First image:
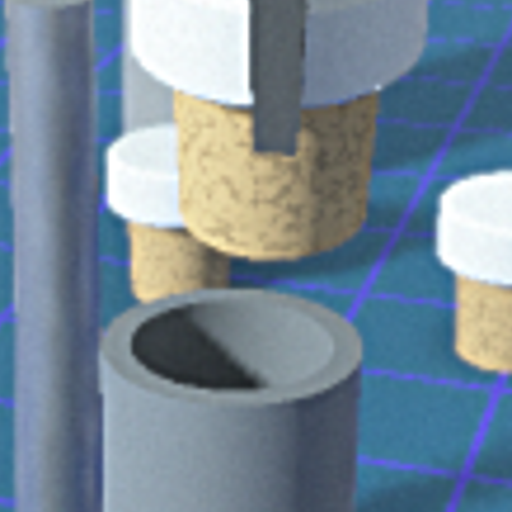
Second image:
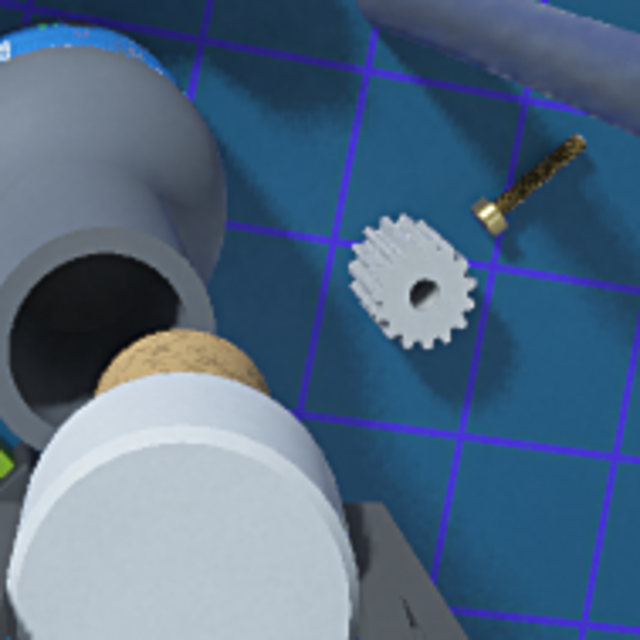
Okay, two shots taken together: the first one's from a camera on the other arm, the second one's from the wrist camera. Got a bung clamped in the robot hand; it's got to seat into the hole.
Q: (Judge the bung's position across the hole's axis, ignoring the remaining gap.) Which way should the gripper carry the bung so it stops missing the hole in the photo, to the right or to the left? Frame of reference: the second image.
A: It should carry it to the left.
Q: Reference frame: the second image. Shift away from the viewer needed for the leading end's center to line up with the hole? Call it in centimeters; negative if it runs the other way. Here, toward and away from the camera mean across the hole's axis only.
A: -0.59
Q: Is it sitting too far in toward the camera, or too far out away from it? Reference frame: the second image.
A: Too far out away from it
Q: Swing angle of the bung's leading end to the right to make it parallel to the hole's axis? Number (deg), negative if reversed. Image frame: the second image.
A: -9
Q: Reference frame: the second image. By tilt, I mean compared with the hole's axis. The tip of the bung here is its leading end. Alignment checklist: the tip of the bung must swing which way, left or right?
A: left
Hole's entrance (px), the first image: (231, 343)
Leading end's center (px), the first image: (272, 207)
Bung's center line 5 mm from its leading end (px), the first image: (273, 169)
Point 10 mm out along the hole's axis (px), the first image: (232, 262)
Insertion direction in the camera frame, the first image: [0.04, 0.89, 0.45]
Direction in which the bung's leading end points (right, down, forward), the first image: [0.05, 0.80, 0.59]
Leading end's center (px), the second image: (182, 421)
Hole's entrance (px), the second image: (100, 344)
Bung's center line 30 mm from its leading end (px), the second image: (182, 588)
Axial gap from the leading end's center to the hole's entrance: 1.33 cm
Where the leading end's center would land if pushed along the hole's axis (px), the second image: (165, 370)
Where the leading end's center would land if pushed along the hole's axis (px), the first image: (269, 313)
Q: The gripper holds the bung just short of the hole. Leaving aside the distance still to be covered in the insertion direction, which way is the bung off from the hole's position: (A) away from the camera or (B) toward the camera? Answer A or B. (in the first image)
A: A
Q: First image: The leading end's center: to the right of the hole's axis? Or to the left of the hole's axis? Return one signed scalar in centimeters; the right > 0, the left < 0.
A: +0.43
